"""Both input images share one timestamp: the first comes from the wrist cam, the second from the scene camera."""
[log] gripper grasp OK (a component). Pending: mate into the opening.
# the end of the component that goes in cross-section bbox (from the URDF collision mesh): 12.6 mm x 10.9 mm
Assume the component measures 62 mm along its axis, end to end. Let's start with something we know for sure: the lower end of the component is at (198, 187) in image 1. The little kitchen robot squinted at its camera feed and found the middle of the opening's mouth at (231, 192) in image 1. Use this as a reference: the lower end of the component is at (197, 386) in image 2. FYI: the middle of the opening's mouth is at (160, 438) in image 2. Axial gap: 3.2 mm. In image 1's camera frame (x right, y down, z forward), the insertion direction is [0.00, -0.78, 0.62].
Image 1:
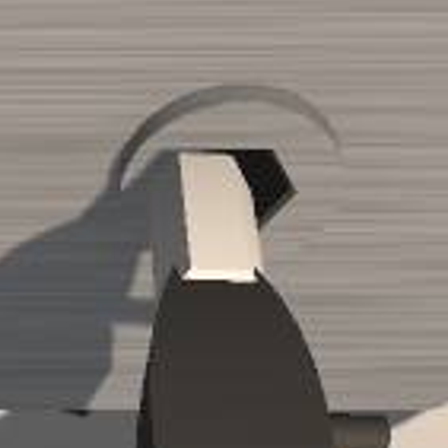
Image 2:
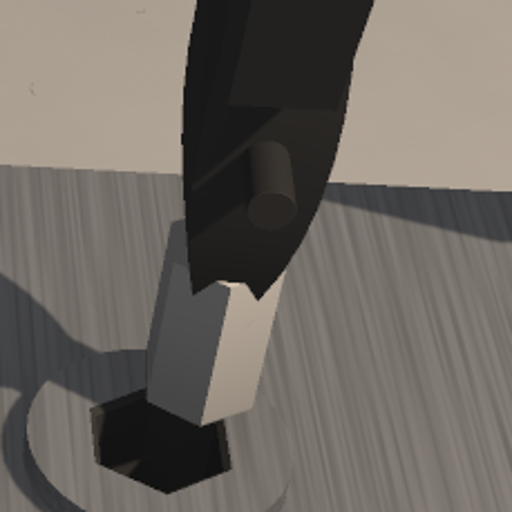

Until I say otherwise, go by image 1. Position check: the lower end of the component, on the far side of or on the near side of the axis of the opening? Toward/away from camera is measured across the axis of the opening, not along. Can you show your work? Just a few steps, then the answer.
Image 1: tip at (198, 187), opening at (231, 192)
Image 2: tip at (197, 386), opening at (160, 438)
Let g be the gap along the axis, d the offset away from image 1's camera, and s the offset to the right in image 1
s ≈ -3.8 mm
In image 1 it looks -1.3 mm out along the axis: 0.68 g + 0.73 d + 0.01 s = -1.3
In image 2 it looks 6.1 mm out along the axis: 0.73 g - 0.29 d - 0.62 s = 6.1
Solving: g = 3.2 mm, d = -4.7 mm
=> Near side
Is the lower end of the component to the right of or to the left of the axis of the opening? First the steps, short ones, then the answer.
Tip at (198, 187), opening at (231, 192)
Gap along the axis ≈ 3.2 mm
Pushed straight in, it lands at (196, 169)
Its miss has a component of 31.6 px left
Scale that way ≈ 8.27 px/mm
Offset = 31.6 / 8.27 = 3.8 mm
=> Left
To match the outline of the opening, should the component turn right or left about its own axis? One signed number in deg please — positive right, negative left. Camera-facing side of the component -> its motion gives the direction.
-3
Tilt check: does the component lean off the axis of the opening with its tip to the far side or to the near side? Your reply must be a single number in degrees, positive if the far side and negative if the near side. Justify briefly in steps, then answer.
If it were straight, the component would be seen about 43° from end-on
It's seen about 43° from end-on
Its rear end leans 43 - 43 = 0°
=> 0
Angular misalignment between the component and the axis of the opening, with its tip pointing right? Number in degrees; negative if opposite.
0
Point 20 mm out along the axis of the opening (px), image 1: (248, 312)
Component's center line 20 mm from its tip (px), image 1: (212, 311)
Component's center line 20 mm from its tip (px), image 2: (229, 238)
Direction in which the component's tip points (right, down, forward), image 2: [-0.07, 0.74, 0.66]
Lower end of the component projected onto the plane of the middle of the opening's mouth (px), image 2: (192, 409)
